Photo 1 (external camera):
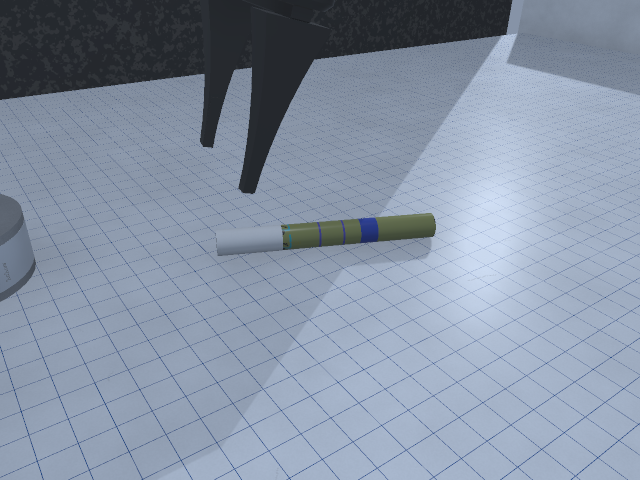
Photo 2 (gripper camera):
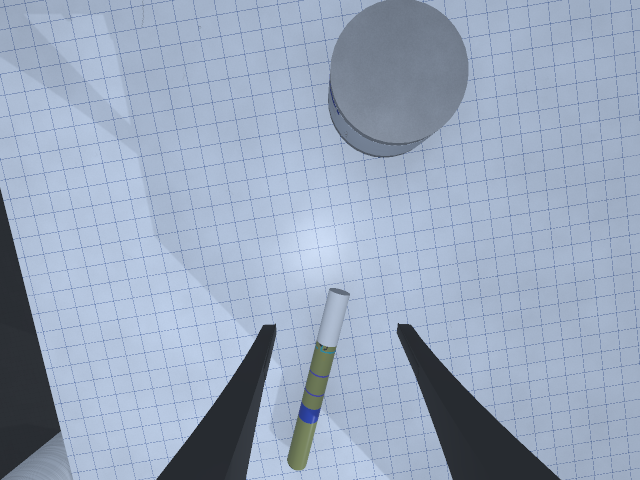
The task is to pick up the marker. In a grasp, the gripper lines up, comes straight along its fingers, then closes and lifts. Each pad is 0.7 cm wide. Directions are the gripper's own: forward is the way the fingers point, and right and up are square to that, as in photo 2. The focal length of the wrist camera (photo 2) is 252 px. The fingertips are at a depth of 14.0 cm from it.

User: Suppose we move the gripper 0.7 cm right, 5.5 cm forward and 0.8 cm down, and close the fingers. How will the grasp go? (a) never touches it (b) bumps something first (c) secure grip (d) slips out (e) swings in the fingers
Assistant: c

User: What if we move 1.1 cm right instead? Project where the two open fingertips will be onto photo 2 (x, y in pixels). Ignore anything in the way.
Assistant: (295, 328) and (416, 328)

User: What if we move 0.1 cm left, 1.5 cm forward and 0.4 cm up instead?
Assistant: (277, 306) and (388, 305)
